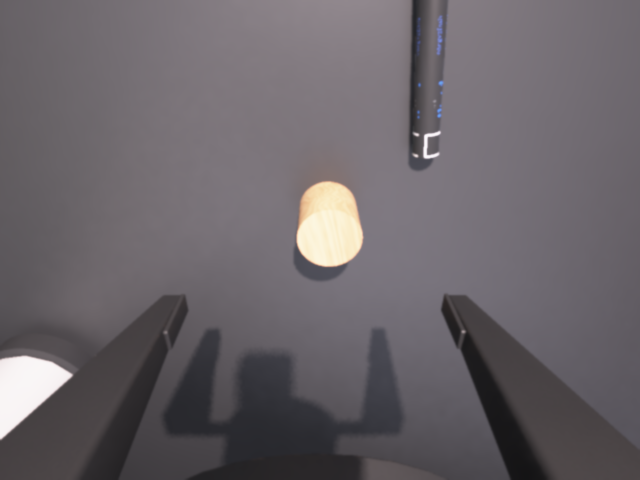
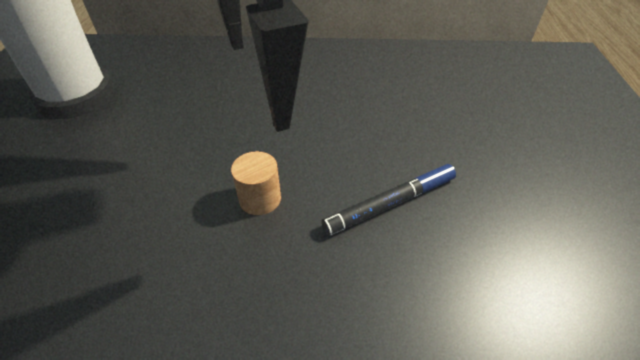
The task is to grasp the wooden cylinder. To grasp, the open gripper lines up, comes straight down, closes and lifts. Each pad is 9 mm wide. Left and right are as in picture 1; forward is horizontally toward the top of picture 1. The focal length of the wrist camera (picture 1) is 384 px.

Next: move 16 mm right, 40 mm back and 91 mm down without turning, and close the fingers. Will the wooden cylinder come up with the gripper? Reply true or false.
false

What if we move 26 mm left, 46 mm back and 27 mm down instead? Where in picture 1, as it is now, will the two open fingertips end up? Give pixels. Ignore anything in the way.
[167, 336] and [366, 336]

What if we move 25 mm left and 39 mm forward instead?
[98, 218] and [390, 219]

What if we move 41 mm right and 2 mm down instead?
[286, 297] and [537, 297]

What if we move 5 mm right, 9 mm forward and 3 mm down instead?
[197, 279] and [455, 279]
